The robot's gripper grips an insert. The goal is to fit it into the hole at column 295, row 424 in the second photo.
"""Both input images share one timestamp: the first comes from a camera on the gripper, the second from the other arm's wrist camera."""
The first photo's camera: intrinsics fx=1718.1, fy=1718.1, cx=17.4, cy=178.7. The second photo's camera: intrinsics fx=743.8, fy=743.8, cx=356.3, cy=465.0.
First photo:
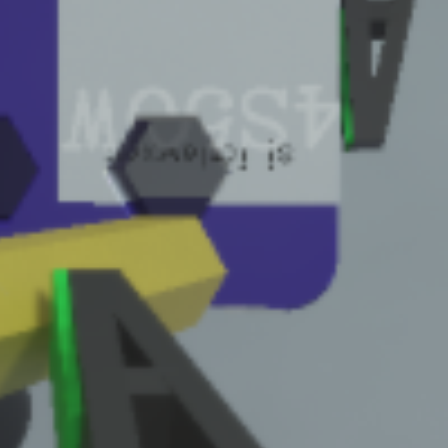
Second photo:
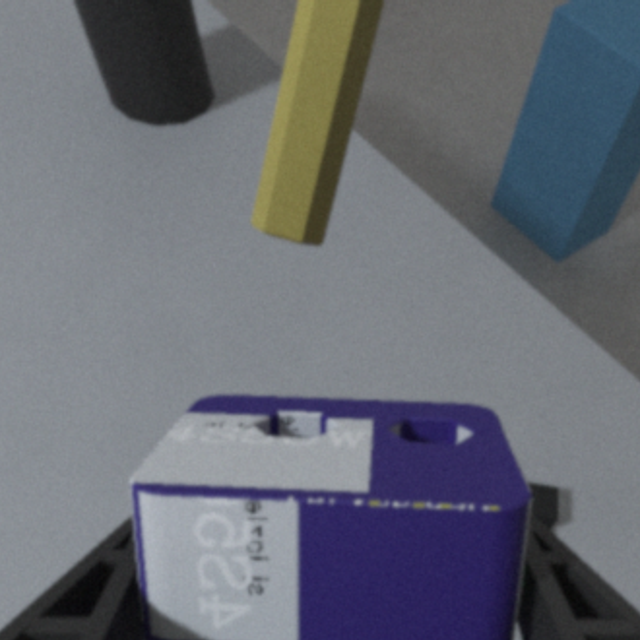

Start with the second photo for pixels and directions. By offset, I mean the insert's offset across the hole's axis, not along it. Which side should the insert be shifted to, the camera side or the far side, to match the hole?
The camera side, 8 mm.
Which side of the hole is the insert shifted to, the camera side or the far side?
The far side, 8 mm.
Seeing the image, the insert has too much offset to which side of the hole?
The left
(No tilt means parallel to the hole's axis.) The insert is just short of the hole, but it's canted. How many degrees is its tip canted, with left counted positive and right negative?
+14°
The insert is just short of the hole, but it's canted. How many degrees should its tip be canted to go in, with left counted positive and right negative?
-14°
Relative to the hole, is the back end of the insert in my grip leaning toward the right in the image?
Yes
